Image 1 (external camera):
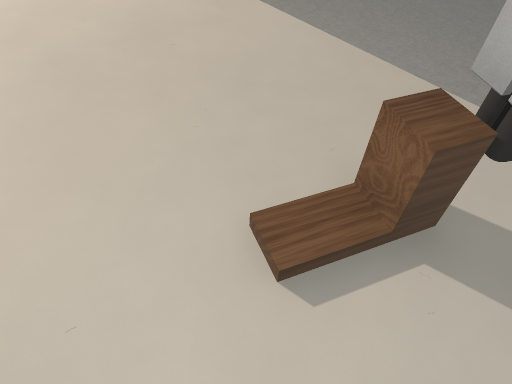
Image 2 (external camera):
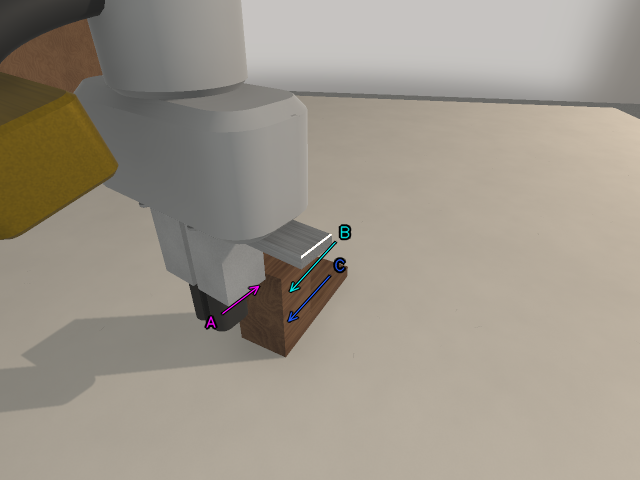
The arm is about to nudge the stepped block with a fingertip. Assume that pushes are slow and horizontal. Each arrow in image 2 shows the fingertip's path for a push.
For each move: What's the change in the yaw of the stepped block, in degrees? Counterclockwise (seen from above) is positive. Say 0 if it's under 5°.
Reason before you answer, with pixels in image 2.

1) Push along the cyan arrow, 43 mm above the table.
Center of mass: (284, 293)
Path: (335, 242) to (290, 291)
Looking along the push, its line passes 14 mm left of the center of mass.
Pushing on the left turns it clockwise.
Answer: -21
